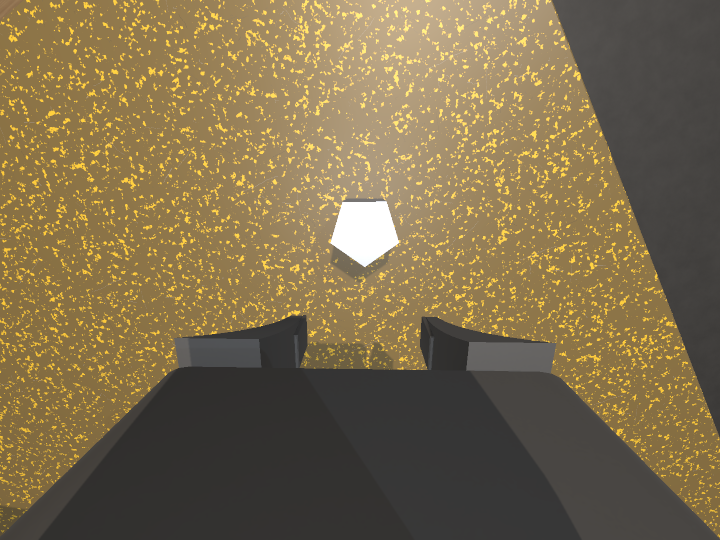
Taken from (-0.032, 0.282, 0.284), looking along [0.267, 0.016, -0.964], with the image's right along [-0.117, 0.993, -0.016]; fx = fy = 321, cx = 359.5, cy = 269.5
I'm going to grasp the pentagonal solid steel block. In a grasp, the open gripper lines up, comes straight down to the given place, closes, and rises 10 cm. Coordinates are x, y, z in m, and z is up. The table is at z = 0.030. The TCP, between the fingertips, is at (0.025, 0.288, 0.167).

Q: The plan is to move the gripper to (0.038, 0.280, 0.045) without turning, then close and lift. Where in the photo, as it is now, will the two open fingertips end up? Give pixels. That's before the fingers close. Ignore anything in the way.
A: (323, 274) and (381, 274)

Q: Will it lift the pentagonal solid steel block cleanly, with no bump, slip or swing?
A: No.
